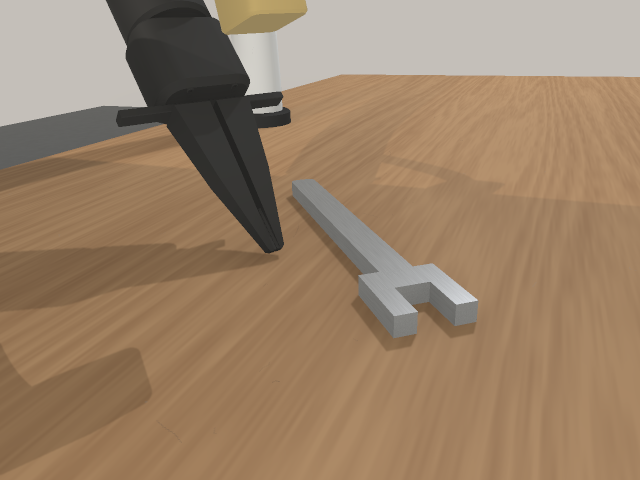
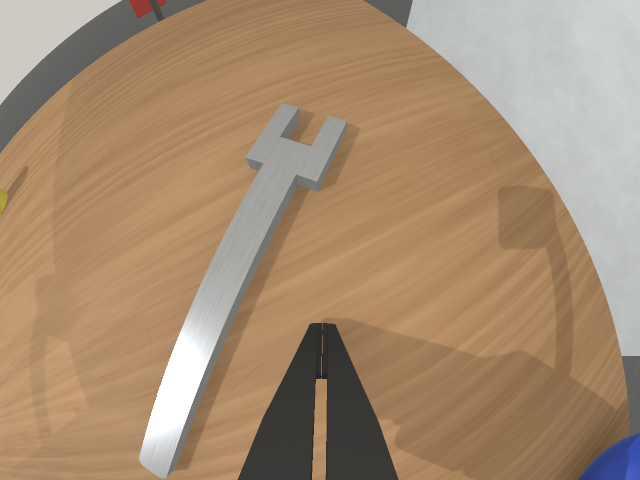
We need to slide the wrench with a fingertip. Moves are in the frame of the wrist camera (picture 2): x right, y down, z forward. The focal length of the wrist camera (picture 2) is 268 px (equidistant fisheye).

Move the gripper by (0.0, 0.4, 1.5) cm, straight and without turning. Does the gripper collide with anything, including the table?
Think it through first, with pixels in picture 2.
Path of the gripper's tip: (322, 326) to (322, 325)
Height above the table: 0.5 cm to -1.1 cm
After 0.4 cm, a finger hits the table at (318, 328).
Answer: Yes

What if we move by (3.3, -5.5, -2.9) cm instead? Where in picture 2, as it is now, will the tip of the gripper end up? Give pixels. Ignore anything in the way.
(406, 210)
